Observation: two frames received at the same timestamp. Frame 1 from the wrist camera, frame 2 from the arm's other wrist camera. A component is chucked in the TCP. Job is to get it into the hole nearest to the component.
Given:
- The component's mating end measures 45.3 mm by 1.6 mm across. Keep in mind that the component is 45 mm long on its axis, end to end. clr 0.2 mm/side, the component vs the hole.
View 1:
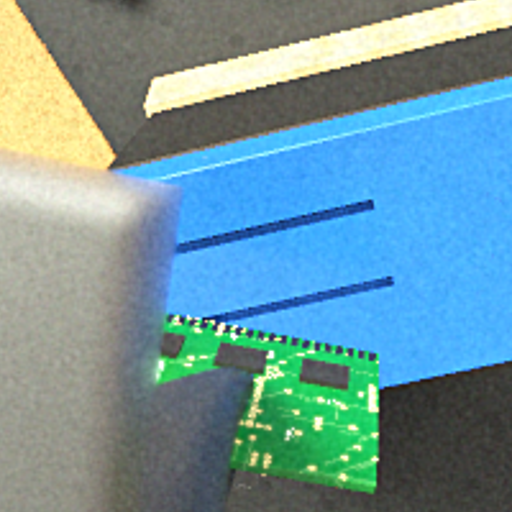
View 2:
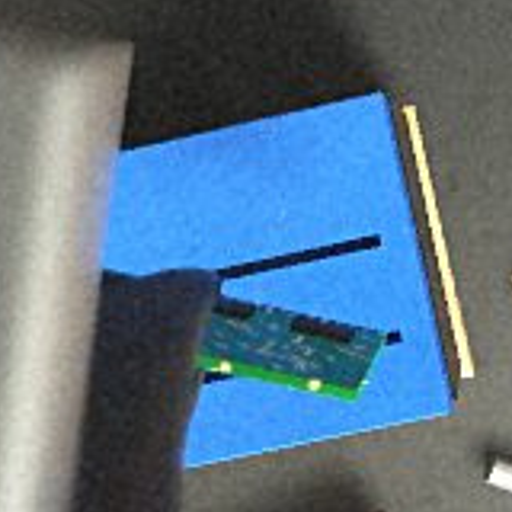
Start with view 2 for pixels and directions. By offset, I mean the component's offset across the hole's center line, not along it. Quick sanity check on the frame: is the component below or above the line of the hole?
Below

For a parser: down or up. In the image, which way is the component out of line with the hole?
down

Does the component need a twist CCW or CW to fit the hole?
It needs a 25° twist CCW.

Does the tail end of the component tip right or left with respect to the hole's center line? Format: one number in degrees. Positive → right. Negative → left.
1

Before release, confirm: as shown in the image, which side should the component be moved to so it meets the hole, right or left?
Left

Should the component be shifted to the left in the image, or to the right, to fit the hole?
It should be shifted to the left.
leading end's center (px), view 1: (254, 333)
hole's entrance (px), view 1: (280, 305)
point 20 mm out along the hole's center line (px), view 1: (271, 351)
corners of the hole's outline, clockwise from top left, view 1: (169, 325), (392, 275), (394, 285), (172, 334)
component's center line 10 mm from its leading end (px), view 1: (247, 356)
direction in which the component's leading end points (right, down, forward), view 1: [-0.01, -0.47, 0.88]
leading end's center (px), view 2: (234, 303)
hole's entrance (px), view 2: (242, 270)
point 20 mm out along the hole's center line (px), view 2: (215, 277)
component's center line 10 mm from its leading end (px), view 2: (220, 311)
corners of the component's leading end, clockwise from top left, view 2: (87, 263), (384, 331), (382, 342), (85, 274)
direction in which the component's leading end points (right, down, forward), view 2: [0.05, -0.13, 0.99]
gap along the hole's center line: 2.0 cm
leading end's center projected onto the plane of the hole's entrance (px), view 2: (259, 293)
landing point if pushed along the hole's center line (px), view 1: (265, 288)
